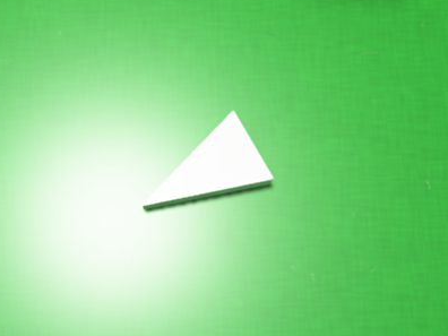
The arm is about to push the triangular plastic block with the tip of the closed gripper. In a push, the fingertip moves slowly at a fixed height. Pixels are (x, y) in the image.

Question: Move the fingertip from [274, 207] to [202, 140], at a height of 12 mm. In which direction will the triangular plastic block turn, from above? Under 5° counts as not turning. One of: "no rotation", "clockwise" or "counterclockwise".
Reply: counterclockwise
